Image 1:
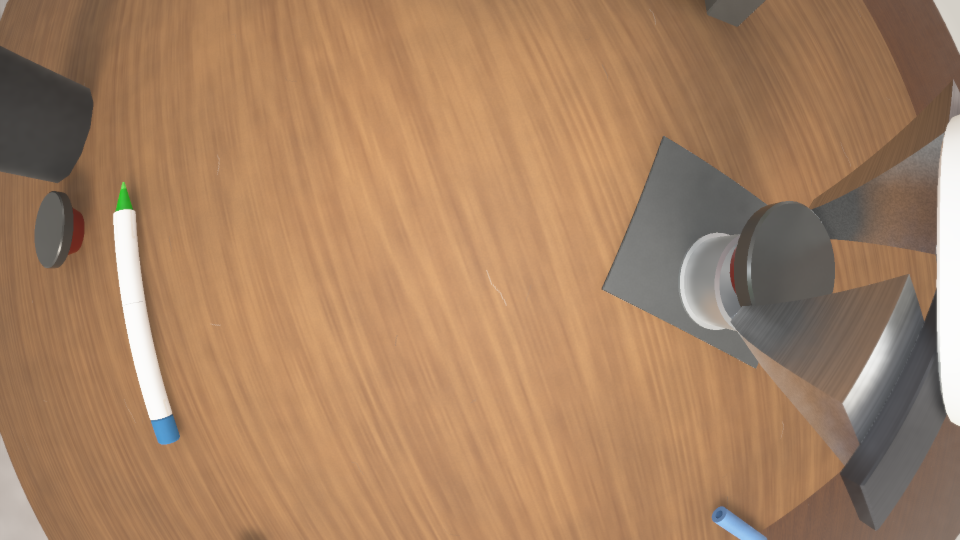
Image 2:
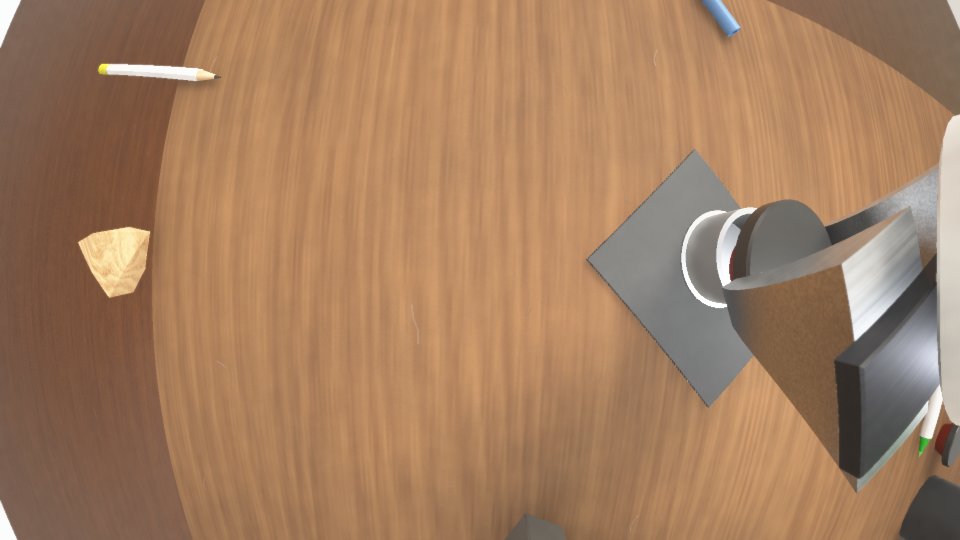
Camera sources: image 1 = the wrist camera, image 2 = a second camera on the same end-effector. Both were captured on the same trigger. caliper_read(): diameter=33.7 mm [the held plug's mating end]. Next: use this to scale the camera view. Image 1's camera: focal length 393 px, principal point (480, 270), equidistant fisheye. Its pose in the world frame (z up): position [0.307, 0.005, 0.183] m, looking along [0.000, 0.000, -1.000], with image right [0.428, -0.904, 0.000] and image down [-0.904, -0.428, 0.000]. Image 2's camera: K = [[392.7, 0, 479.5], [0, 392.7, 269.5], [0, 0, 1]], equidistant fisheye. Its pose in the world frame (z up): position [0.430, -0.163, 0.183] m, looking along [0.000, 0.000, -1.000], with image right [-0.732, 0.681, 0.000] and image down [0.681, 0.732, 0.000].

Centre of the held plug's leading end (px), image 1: (755, 270)
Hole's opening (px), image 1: (753, 283)
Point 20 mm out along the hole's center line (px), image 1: (786, 284)
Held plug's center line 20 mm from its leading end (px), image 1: (789, 270)
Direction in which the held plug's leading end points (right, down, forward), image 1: [0.00, 0.00, 1.00]
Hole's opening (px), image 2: (754, 257)
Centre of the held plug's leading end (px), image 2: (754, 269)
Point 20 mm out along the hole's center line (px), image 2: (787, 255)
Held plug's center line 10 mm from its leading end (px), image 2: (771, 269)
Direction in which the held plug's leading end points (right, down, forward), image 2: [0.00, 0.00, 1.00]
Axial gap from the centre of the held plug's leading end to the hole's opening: 2.0 mm
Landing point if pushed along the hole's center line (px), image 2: (751, 269)
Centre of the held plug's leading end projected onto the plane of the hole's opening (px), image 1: (752, 270)
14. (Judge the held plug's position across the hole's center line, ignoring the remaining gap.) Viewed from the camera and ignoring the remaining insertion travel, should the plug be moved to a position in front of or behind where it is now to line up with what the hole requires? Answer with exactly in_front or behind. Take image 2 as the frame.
behind
